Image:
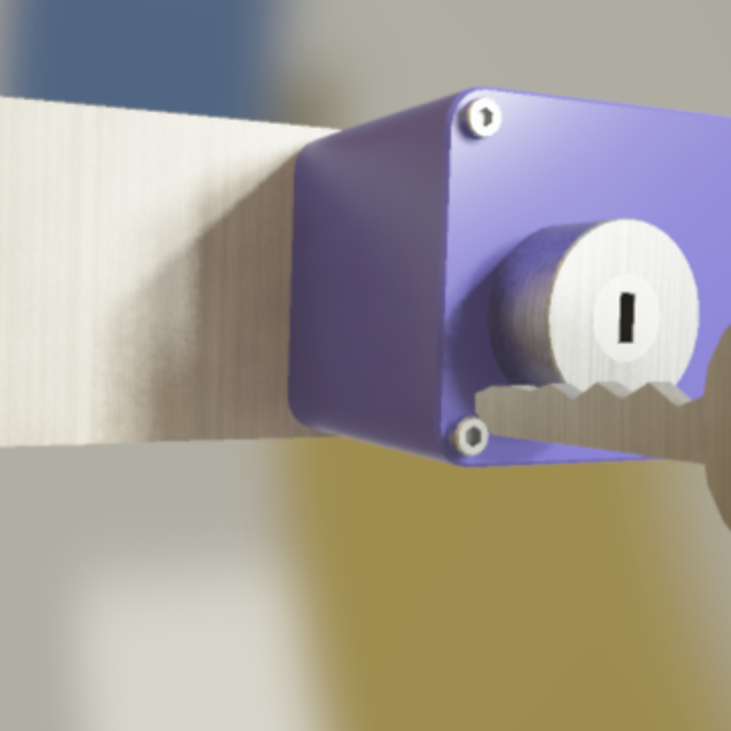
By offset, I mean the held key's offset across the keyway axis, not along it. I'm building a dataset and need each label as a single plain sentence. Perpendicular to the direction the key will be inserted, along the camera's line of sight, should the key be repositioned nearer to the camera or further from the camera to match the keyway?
It should be repositioned further from the camera.
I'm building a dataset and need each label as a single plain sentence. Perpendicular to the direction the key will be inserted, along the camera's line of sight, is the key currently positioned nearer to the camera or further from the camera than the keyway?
It is positioned nearer to the camera.
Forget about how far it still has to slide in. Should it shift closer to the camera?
No
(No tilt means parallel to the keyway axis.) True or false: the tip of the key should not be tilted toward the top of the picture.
False
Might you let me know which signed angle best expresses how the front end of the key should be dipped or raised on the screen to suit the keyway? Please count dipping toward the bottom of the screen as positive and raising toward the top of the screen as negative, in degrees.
-2°
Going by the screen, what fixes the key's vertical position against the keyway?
Bring it higher
